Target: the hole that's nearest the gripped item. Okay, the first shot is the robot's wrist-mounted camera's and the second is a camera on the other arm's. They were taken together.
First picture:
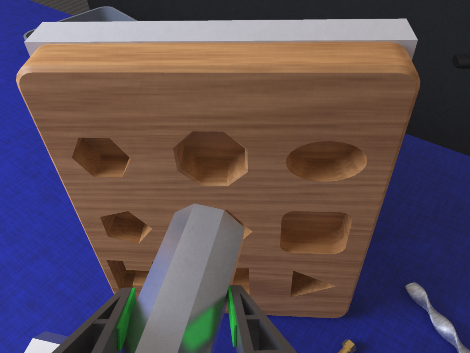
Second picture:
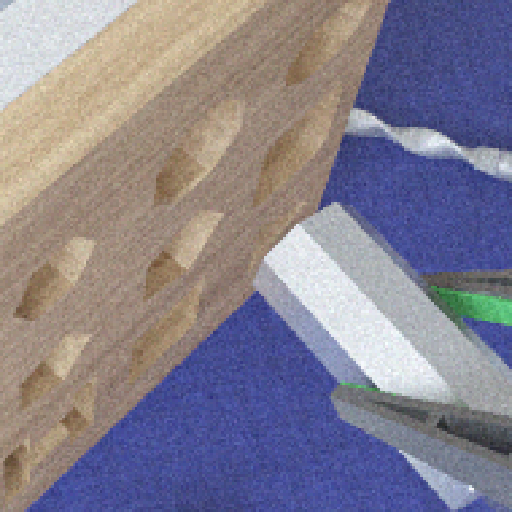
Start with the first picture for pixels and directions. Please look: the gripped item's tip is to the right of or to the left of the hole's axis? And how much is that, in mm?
right, 2.9 mm

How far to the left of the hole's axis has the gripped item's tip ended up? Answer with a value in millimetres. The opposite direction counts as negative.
-2.9

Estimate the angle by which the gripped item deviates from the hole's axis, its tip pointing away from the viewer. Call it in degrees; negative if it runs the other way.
-3

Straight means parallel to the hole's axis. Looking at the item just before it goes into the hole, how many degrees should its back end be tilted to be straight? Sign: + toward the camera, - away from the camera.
+3°

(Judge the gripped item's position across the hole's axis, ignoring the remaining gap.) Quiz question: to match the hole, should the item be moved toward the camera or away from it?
Toward it

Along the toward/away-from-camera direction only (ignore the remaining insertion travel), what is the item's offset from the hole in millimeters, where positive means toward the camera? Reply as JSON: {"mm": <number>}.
{"mm": -6.5}

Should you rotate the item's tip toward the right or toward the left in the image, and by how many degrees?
Toward the left, 9°

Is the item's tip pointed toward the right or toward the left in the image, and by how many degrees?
Toward the right, 9°
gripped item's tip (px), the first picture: [209, 228]
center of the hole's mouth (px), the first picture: [211, 160]
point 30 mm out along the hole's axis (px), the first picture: [201, 223]
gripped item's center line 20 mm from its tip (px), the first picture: [191, 280]
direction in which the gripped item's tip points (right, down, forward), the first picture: [0.24, -0.70, 0.68]
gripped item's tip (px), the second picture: [302, 244]
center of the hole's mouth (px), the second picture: [199, 152]
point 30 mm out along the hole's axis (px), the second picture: [314, 242]
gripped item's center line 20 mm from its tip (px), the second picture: [370, 318]
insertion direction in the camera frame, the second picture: [-0.68, -0.59, 0.43]
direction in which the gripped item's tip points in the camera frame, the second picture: [-0.55, -0.69, 0.47]
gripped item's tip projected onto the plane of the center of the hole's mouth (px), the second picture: [201, 165]
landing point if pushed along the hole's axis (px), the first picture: [216, 173]

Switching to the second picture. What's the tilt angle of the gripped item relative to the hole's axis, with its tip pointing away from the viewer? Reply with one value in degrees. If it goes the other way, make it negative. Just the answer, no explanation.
4

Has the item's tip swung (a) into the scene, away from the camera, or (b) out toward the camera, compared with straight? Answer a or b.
a
